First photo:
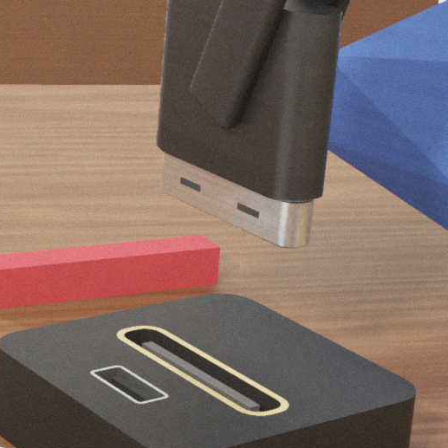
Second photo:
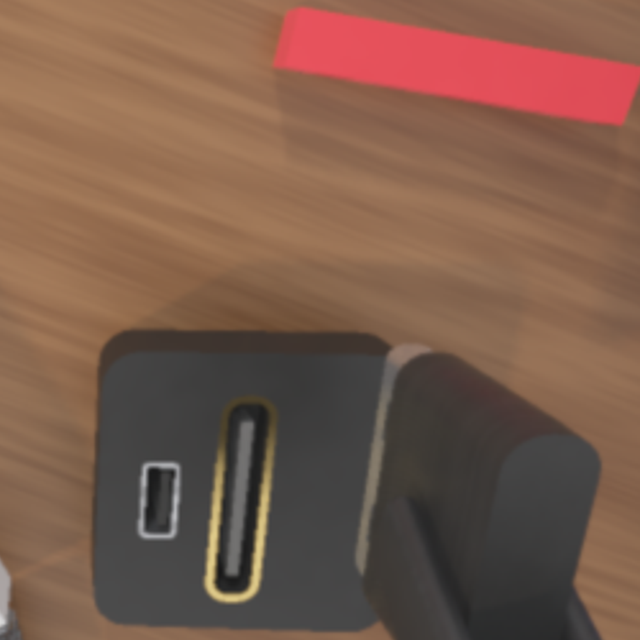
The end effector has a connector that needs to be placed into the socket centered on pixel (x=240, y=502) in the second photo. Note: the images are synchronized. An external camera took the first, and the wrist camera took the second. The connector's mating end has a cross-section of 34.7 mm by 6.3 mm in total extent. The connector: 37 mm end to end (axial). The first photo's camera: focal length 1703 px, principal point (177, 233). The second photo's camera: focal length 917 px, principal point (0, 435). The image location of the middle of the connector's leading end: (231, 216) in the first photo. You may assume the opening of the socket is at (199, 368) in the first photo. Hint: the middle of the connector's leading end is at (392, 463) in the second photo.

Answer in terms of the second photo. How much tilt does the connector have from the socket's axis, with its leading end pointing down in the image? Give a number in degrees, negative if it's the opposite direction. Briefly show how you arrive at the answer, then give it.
Leading end at (392, 463)
30 mm back along its center line: (489, 567)
If it were straight, that would be at (485, 568)
The difference has a component of 0.9 px up in the image
At about 8.23 px/mm, that's 0.9 / 8.23 = 0.1 mm
Its tail end leans asin(0.1 / 30) = 0° that way
Final answer: 0

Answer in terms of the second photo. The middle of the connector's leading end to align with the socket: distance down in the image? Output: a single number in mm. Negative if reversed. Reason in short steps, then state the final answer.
Leading end at (392, 463), socket at (240, 502)
Gap along the axis ≈ 18.1 mm
Pushed straight in, it lands at (353, 420)
Its miss has a component of 85.7 px up in the image
Scale that way ≈ 5.75 px/mm
Offset = 85.7 / 5.75 = 14.9 mm
Final answer: +14.9
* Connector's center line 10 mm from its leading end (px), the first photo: (237, 157)
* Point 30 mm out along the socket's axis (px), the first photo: (214, 183)
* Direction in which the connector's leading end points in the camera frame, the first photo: [-0.08, 0.95, 0.31]
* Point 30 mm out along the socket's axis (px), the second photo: (282, 597)
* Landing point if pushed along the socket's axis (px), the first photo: (222, 319)
